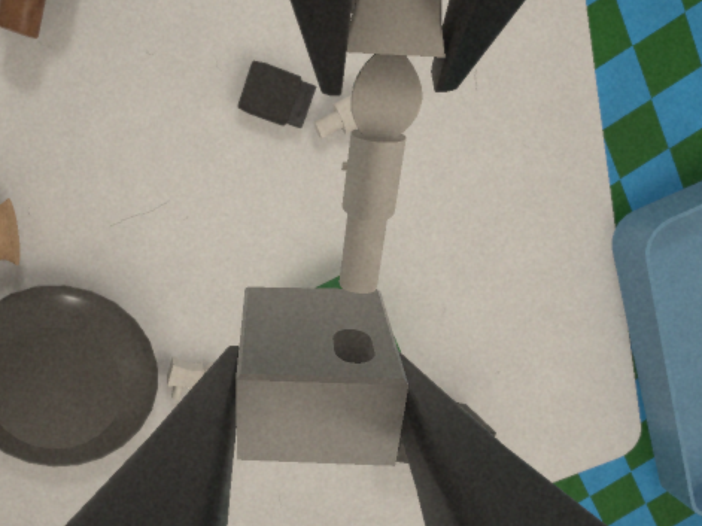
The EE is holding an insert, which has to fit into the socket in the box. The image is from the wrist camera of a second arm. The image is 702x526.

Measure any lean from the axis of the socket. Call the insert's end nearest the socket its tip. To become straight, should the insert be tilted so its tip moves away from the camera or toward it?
It should be tilted so its tip moves away from the camera.
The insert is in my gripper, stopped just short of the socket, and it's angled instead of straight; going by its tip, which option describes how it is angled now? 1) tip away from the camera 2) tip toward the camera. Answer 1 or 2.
2
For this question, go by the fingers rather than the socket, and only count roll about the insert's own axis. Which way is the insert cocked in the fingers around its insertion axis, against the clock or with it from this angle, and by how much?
With the clock, 7°
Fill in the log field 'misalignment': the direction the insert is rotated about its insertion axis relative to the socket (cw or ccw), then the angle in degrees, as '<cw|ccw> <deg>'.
cw 7
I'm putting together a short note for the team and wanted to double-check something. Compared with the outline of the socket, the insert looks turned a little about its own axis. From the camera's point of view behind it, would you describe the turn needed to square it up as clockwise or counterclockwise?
Counterclockwise
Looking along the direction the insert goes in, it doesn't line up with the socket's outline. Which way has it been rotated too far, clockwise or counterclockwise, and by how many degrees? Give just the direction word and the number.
clockwise 7
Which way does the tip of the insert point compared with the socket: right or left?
Left
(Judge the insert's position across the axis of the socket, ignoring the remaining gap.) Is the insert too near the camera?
No
